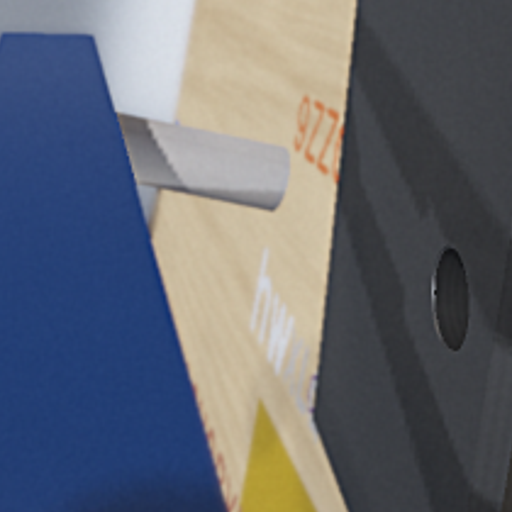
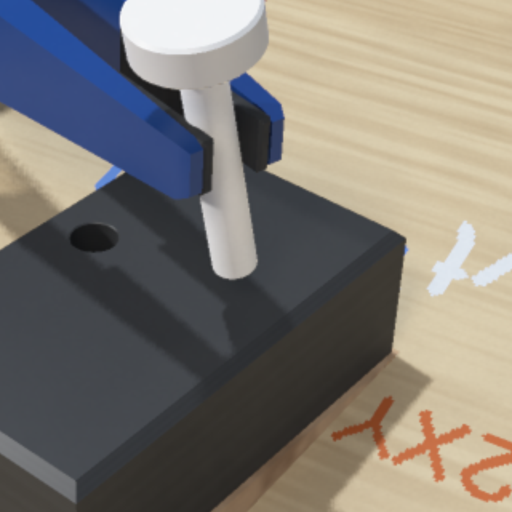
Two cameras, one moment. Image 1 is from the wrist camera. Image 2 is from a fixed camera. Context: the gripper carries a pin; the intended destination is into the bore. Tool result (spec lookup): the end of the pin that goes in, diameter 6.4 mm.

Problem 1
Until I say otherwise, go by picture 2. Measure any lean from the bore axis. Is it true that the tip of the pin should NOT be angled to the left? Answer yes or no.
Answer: no
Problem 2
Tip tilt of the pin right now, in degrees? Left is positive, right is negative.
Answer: -10°
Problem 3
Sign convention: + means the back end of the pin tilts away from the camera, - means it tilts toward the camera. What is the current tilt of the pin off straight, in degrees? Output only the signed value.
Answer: -8
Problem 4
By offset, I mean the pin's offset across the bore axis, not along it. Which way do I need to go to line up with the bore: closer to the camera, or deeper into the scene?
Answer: Deeper into the scene.
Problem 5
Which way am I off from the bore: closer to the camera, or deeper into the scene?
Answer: Closer to the camera.
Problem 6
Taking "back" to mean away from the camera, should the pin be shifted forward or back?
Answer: back
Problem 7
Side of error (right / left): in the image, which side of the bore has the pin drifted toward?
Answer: Right
